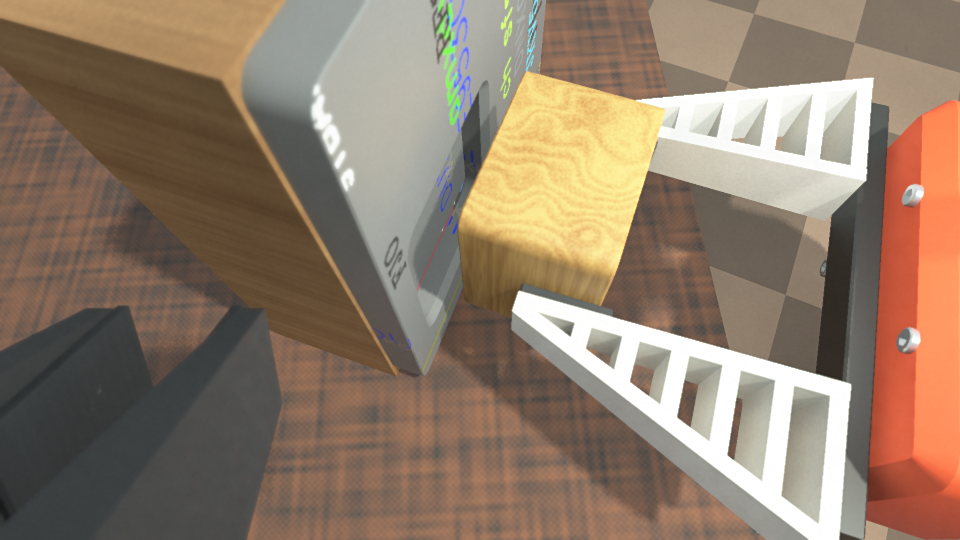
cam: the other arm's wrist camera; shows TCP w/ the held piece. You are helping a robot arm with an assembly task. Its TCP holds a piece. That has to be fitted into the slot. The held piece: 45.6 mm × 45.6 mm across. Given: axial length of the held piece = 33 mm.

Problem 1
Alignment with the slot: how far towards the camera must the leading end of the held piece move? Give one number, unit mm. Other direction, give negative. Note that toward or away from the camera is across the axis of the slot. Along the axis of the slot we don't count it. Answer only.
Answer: 0
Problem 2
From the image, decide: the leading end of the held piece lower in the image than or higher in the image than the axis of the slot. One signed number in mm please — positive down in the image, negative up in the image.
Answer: -7
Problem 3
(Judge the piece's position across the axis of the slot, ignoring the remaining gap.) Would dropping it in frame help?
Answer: Yes
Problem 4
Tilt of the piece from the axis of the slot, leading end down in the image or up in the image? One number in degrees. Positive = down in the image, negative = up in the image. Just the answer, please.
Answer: -1
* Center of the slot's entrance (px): [456, 212]
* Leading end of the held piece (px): [493, 194]
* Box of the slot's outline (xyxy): [409, 80, 488, 325]
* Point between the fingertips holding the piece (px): [548, 212]
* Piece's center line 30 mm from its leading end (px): [608, 229]
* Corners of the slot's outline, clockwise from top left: [486, 80], [488, 190], [431, 325], [409, 246]
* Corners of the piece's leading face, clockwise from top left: [526, 66], [518, 175], [465, 303], [456, 221]
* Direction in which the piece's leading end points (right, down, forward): [-0.93, -0.31, 0.17]
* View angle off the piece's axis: 79°
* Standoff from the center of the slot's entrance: 8 mm
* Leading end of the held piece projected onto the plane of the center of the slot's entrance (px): [464, 185]
